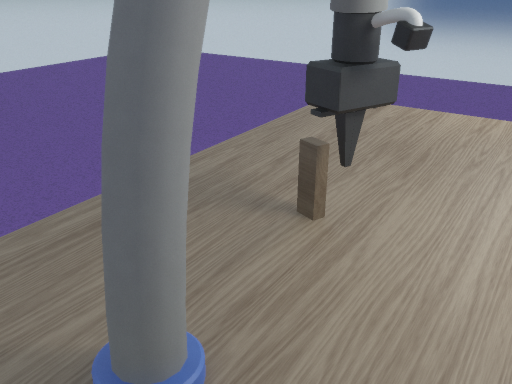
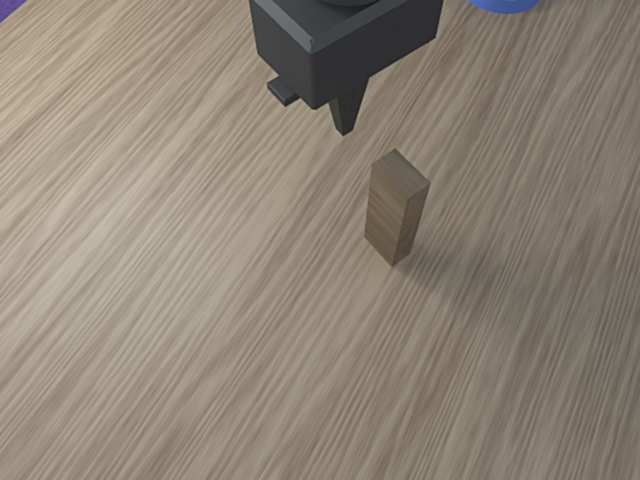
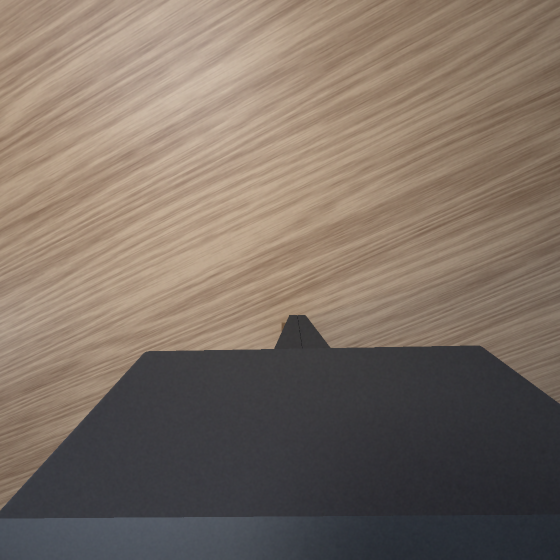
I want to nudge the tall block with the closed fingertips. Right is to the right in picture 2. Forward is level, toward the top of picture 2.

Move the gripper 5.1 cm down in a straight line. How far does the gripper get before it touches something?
All the way
